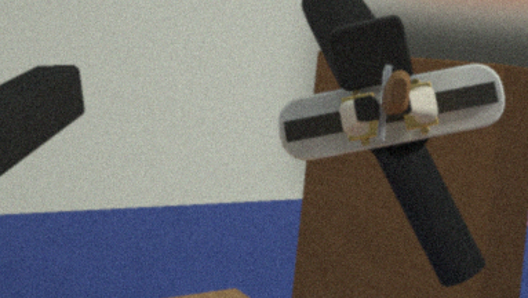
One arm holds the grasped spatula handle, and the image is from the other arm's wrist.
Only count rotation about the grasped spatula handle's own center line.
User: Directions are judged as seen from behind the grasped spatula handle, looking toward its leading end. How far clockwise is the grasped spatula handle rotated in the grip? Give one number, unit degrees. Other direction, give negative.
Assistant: -17
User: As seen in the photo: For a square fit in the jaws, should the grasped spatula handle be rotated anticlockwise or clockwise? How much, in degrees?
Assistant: 17° anticlockwise
